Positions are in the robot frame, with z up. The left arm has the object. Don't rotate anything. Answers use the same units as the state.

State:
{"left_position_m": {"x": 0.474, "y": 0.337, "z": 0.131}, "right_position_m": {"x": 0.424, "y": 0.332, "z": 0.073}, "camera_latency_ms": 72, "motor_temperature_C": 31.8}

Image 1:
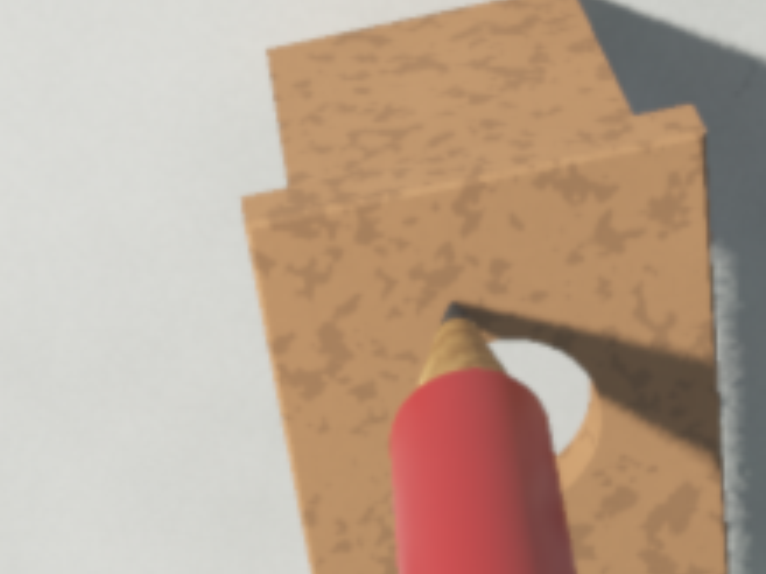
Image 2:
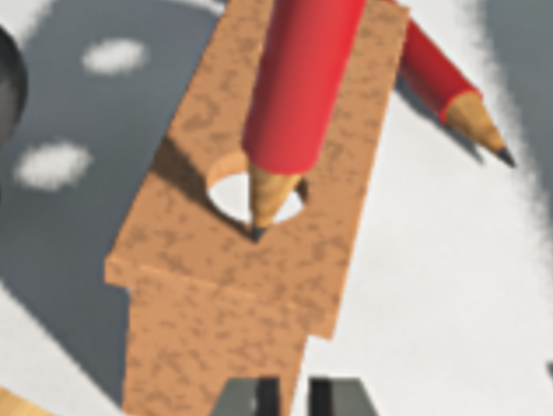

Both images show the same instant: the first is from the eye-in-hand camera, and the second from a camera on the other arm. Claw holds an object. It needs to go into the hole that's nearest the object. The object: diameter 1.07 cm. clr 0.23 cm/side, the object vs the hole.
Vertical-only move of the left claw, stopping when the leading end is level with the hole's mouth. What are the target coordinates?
{"x": 0.474, "y": 0.337, "z": 0.131}
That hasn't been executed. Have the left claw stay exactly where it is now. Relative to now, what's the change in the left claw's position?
{"x": 0.000, "y": 0.000, "z": 0.000}
